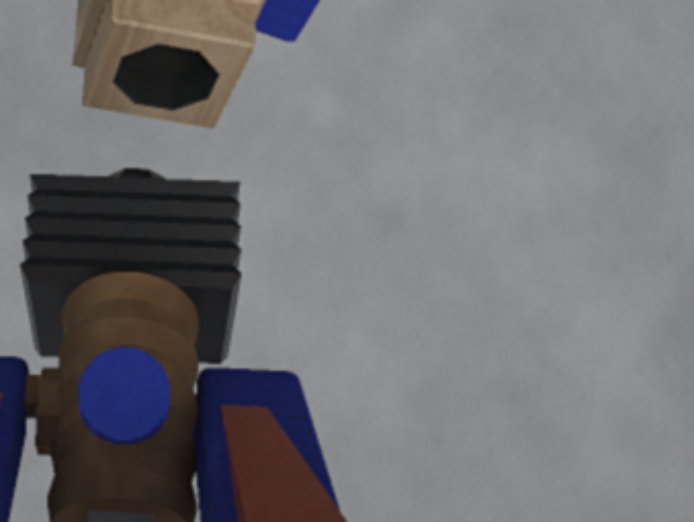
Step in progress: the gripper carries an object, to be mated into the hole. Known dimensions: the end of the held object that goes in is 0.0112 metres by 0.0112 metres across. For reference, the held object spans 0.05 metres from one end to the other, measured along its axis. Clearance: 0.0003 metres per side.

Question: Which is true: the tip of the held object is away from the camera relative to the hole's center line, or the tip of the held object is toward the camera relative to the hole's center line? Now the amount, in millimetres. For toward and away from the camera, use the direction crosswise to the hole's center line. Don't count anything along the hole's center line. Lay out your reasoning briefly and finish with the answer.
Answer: Tip at [136, 181], hole at [165, 78]
Gap along the axis ≈ 15.9 mm
Pushed straight in, it lands at [141, 71]
Its miss has a component of 5.5 px toward the camera
Scale that way ≈ 5.06 px/mm
Offset = 5.5 / 5.06 = 1.1 mm
So: toward, 1.1 mm

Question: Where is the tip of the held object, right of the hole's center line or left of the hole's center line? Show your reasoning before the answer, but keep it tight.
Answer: Tip at [136, 181], hole at [165, 78]
Gap along the axis ≈ 15.9 mm
Pushed straight in, it lands at [141, 71]
Its miss has a component of 25.0 px left
Scale that way ≈ 8.08 px/mm
Offset = 25.0 / 8.08 = 3.1 mm
So: left

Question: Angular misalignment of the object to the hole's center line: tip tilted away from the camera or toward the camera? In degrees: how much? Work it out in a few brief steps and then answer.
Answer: If it were straight, the object would be seen about 57° from end-on
It's seen about 62° from end-on
Its back end leans 62 - 57 = 5° away from the camera, so its tip points toward the camera
So: toward, 5°

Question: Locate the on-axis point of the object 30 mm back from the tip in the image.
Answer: [124, 457]

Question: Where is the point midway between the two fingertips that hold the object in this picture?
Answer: [111, 405]

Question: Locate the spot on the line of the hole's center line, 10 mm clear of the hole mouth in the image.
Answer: [164, 145]

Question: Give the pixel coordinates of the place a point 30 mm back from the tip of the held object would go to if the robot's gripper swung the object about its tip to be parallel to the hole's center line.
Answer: [126, 446]

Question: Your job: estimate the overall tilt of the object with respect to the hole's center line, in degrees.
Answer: 6°
